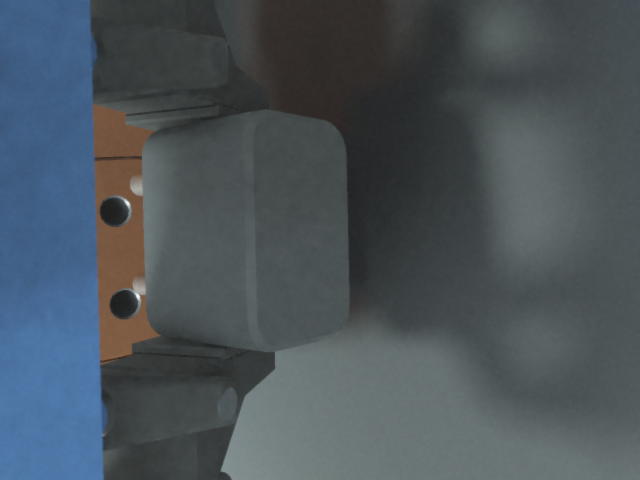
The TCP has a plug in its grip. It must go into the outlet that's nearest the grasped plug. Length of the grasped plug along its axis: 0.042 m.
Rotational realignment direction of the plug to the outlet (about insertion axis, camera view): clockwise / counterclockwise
counterclockwise

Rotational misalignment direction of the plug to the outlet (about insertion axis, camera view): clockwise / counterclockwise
clockwise

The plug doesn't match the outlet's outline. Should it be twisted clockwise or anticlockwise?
anticlockwise

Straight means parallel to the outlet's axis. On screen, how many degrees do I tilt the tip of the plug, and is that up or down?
3°, up

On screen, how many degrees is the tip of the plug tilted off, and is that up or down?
3°, down

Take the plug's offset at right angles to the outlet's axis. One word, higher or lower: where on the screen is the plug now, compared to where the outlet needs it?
higher

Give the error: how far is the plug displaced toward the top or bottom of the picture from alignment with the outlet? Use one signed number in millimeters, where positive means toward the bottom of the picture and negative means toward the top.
-5.0 mm

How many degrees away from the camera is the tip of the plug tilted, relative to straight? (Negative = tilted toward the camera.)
-15°

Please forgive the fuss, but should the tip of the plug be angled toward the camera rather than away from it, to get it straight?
No
